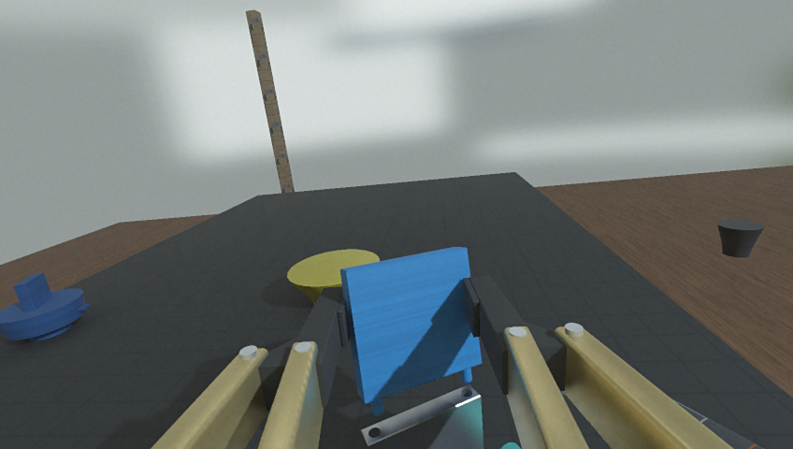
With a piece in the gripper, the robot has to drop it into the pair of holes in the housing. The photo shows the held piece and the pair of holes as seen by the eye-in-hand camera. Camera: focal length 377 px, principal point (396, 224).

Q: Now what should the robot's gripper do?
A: Tilt the piece's top 14 deg toward the camera, pivoting on its leading end. Shift the piece 1 mm left and 4 mm toward the camera. Then push it straight in.
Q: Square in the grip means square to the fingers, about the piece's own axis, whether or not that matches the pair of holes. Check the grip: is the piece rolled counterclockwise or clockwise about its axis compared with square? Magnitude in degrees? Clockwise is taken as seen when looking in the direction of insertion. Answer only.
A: Counterclockwise, 24 deg
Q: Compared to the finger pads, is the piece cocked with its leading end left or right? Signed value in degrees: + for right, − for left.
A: 4
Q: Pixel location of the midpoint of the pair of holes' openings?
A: (422, 411)
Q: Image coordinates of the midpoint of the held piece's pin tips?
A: (424, 396)
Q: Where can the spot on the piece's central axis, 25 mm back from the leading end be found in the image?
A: (416, 332)
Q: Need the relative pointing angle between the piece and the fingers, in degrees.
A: 103 deg
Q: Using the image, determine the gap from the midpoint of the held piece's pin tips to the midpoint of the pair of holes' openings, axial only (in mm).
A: 3 mm
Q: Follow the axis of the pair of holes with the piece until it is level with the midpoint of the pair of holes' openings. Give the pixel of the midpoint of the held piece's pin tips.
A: (425, 402)
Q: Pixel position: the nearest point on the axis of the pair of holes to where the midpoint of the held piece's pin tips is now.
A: (422, 405)
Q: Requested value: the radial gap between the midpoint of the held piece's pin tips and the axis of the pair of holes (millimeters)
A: 5 mm
